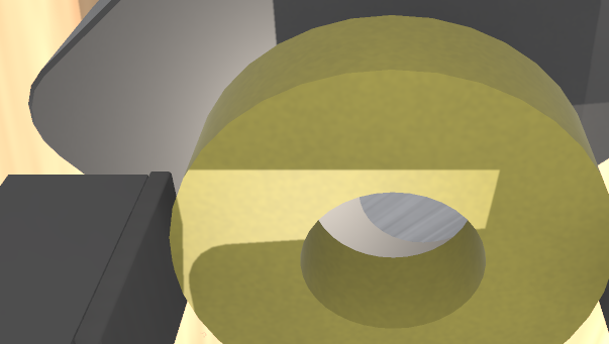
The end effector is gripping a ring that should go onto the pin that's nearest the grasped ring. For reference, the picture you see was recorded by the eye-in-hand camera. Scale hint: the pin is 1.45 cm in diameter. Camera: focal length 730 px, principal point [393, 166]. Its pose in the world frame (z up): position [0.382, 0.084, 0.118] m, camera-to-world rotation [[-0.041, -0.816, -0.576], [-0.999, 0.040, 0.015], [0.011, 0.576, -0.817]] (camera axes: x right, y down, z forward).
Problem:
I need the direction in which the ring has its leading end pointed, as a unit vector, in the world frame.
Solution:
[0.01, -0.01, -1.00]
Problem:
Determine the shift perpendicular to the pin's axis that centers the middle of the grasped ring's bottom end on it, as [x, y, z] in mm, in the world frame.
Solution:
[0.1, -3.5, 0.0]
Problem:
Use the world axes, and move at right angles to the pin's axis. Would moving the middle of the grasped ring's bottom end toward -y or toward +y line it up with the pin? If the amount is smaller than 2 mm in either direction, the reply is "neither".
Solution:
-y
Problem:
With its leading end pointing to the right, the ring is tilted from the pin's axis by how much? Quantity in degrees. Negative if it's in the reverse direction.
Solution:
+0.7
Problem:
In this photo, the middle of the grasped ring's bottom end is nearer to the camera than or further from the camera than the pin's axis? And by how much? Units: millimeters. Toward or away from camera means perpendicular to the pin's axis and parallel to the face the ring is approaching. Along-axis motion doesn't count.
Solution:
0.0 mm
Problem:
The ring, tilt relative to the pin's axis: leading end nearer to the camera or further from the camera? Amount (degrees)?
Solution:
Nearer, 0.5°
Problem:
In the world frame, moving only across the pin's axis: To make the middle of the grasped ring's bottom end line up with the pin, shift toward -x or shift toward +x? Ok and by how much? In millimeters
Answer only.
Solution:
+x, 0.1 mm
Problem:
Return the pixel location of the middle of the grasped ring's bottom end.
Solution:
[393, 196]
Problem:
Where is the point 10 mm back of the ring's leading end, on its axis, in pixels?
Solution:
[393, 259]
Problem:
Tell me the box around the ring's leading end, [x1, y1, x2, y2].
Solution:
[195, 14, 589, 329]
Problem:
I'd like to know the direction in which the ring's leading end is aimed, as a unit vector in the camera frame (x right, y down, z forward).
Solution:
[0.00, -0.58, 0.81]
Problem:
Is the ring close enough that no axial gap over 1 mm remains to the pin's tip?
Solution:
Yes
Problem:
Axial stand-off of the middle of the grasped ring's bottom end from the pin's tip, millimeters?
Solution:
0.5 mm
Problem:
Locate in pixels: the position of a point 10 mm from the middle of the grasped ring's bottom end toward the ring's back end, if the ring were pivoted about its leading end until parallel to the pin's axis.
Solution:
[394, 258]
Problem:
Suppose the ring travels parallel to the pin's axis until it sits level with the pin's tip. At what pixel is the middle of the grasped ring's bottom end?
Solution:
[393, 194]
